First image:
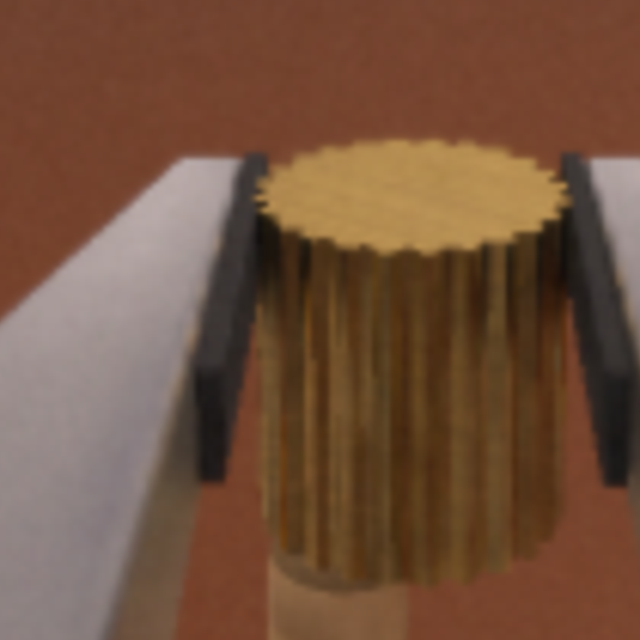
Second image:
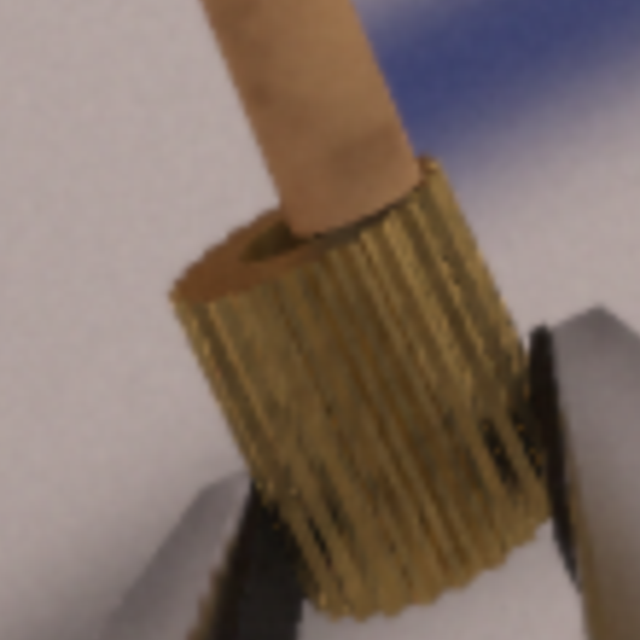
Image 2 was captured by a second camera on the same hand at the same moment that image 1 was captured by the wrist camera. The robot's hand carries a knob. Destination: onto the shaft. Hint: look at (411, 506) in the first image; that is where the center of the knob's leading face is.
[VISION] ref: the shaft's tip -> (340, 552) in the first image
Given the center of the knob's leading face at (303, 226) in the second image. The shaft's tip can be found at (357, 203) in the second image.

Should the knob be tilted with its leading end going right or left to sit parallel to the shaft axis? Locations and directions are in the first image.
Left

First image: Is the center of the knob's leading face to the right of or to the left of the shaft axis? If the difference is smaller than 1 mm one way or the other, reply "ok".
Right

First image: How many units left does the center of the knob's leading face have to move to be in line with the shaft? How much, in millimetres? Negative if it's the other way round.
4.0

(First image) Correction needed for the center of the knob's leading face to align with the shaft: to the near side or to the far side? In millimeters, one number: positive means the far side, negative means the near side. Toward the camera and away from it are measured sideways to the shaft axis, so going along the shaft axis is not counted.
-3.9

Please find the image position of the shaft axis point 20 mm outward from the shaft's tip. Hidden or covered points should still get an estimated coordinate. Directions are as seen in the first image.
(354, 235)

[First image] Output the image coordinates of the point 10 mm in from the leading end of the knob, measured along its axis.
(411, 352)

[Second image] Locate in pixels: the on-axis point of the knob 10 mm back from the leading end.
(373, 376)

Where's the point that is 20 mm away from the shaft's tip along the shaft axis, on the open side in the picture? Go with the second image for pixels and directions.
(486, 525)

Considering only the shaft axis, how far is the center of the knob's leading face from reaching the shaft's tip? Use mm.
0.9 mm

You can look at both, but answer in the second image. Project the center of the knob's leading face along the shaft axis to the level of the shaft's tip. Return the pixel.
(298, 212)

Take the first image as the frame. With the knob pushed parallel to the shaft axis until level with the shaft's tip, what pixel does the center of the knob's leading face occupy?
(411, 519)

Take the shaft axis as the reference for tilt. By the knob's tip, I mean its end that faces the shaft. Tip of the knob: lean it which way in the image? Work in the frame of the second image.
Right
